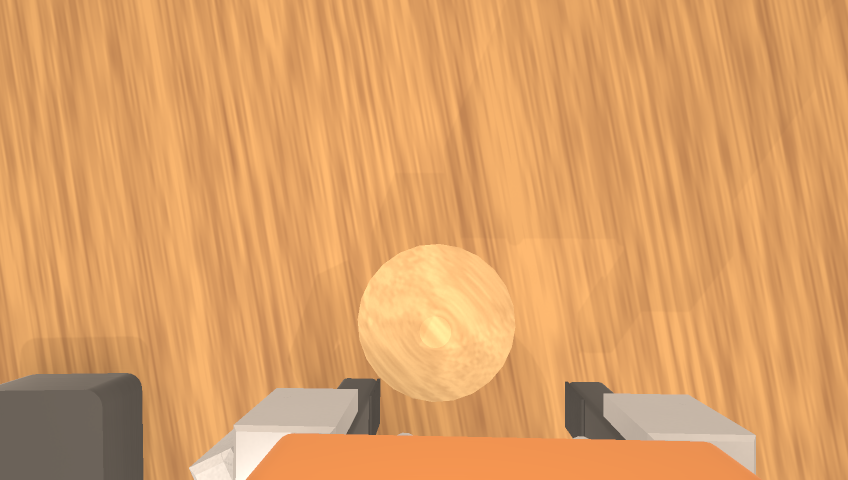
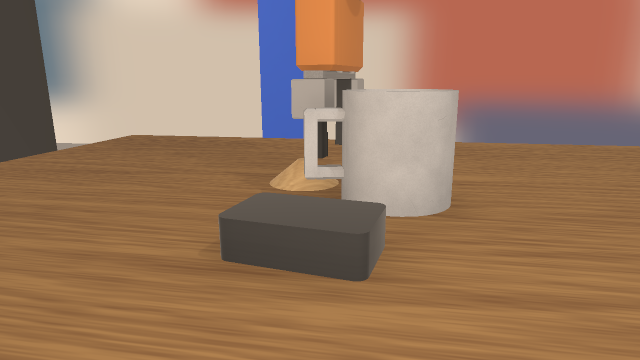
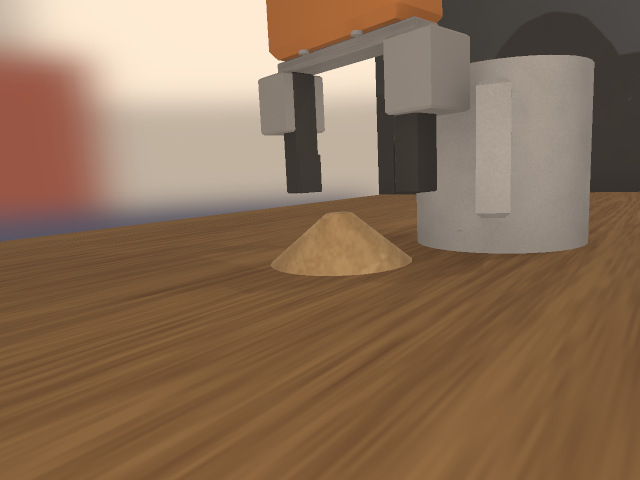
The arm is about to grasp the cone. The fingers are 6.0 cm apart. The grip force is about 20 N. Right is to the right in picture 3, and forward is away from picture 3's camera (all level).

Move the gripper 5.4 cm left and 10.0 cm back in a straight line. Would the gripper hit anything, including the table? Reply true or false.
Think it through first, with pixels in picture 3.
Path of the gripper's tip: (352, 192) to (171, 217)
Height above the table: 2.8 cm to 2.8 cm
Nothing is in the way.
Answer: false
